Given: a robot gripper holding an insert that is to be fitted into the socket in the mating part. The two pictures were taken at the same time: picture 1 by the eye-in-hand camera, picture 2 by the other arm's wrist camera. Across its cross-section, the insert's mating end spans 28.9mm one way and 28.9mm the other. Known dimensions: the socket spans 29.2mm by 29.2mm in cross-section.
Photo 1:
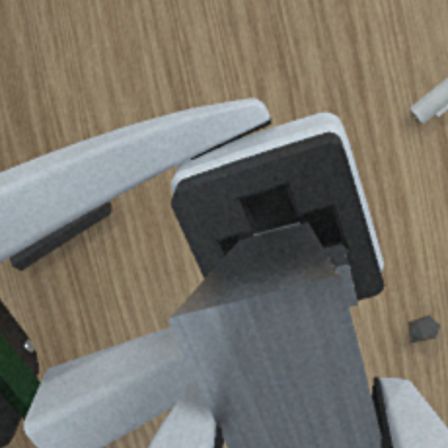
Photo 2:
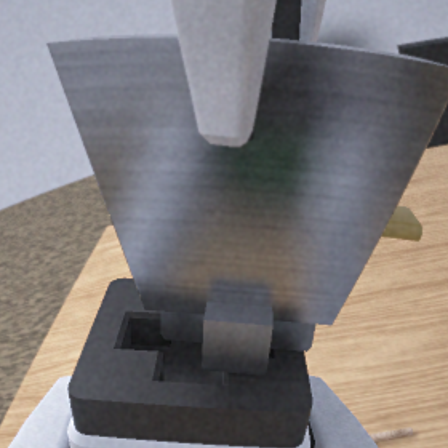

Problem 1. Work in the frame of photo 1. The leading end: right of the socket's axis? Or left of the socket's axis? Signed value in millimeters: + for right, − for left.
2.3

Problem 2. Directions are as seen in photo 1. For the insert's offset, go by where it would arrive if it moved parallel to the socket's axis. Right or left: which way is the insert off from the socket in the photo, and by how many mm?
Right, 2.3 mm

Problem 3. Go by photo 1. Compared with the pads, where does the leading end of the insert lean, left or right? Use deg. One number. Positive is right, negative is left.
0

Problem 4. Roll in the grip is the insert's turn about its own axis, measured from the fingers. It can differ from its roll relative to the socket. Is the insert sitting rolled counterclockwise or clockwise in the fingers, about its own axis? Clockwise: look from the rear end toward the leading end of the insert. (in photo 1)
Counterclockwise

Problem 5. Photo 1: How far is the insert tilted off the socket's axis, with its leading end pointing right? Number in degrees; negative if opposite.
0

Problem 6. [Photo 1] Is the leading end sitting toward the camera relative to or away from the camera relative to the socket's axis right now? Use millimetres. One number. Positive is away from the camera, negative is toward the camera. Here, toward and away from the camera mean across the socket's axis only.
7.9

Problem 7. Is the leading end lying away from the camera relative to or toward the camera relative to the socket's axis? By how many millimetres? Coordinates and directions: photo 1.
Away, 7.9 mm

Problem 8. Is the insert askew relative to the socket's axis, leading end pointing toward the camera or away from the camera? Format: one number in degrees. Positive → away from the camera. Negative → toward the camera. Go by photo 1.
0

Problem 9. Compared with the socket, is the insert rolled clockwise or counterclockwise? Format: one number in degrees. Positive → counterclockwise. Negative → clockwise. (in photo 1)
-3

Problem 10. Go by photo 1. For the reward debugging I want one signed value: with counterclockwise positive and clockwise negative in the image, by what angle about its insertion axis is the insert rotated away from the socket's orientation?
-3°

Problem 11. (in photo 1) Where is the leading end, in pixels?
(292, 275)

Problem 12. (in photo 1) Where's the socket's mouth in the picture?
(281, 245)

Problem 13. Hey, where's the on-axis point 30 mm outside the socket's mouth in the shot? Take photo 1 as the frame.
(283, 312)

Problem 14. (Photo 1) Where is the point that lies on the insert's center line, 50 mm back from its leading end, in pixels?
(299, 411)

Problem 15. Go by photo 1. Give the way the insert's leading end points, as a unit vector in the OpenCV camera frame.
[-0.01, -0.58, 0.81]

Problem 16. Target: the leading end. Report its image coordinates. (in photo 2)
(237, 329)

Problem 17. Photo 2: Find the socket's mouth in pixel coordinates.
(195, 333)

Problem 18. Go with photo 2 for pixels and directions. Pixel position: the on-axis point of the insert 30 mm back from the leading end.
(247, 185)

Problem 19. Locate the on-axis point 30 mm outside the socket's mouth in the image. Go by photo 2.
(199, 190)

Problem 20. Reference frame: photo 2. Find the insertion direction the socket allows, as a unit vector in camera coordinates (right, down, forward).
[0.00, 0.81, 0.58]

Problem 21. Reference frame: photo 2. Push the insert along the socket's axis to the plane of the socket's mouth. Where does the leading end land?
(236, 335)

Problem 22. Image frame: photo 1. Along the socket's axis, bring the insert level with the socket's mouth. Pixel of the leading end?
(292, 273)
